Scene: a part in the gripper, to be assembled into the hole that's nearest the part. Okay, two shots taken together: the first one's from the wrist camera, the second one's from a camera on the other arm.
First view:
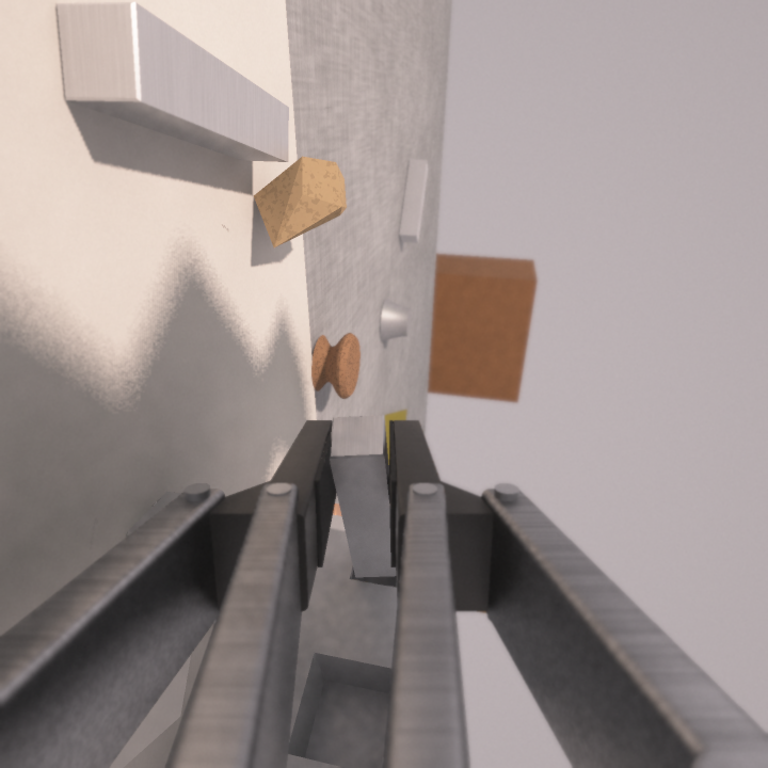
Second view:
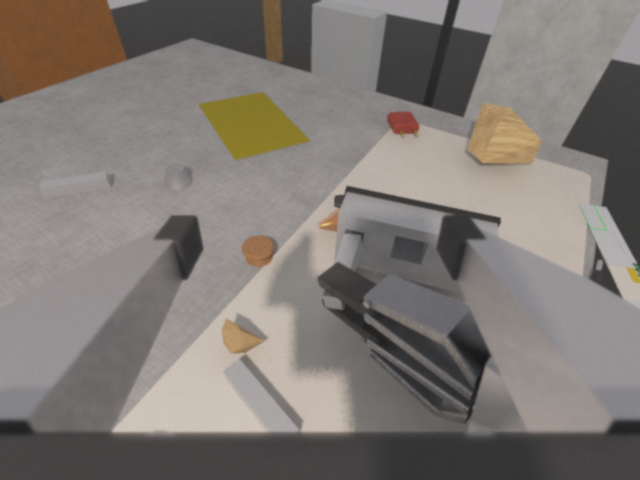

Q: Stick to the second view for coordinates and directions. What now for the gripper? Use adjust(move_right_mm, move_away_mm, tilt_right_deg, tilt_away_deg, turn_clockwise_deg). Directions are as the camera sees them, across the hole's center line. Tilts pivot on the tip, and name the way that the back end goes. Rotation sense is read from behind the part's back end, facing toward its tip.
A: adjust(-0.3, -0.4, 0, -1, 12)
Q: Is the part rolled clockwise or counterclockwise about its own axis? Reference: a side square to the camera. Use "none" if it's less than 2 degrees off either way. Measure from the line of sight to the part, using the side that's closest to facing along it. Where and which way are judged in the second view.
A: counterclockwise
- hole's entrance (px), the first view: [378, 560]
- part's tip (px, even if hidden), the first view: [376, 558]
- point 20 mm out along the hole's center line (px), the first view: [374, 530]
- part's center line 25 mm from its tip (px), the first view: [370, 518]
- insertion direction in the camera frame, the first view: [0.04, 0.71, 0.70]
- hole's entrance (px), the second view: [353, 237]
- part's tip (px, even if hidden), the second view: [353, 240]
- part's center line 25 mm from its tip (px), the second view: [346, 262]
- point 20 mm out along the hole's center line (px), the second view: [348, 255]
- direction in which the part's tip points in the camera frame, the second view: [0.29, -0.70, 0.66]
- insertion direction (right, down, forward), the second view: [0.29, -0.68, 0.67]
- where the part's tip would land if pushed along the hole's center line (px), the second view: [354, 238]
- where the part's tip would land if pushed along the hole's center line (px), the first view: [376, 561]
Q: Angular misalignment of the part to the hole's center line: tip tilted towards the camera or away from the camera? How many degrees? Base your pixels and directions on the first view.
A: 0 degrees
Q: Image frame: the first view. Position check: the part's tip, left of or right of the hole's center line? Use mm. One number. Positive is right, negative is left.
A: -0.4
